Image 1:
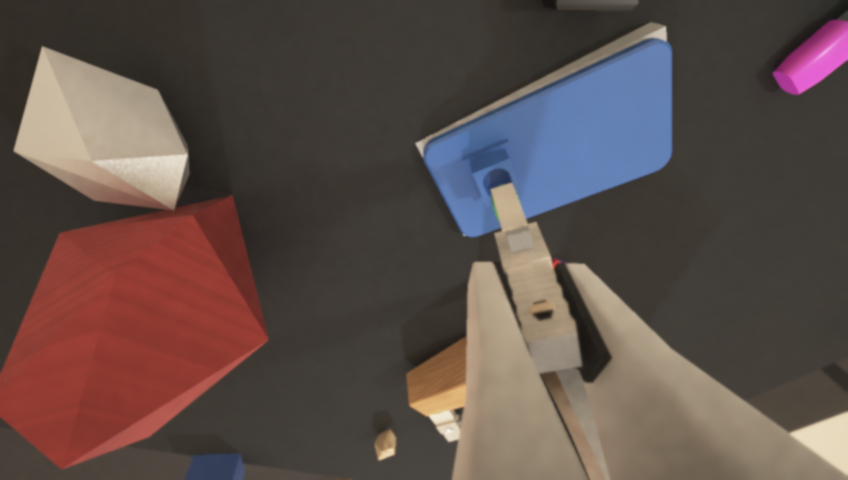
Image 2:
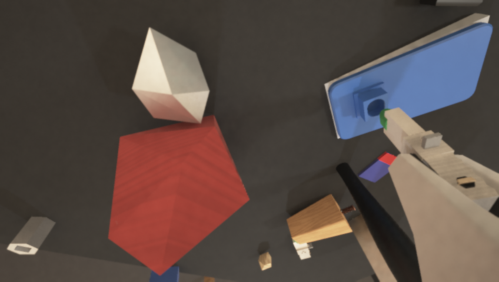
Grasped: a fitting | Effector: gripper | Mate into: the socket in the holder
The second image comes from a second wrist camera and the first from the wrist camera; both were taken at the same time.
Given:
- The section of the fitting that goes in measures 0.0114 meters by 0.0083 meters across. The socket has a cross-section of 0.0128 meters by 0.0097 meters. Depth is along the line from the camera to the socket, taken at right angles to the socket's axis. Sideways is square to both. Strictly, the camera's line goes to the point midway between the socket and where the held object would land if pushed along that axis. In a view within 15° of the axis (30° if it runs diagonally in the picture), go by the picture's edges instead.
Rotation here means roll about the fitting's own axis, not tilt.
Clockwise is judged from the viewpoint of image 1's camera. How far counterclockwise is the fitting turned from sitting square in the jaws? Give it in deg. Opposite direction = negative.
24
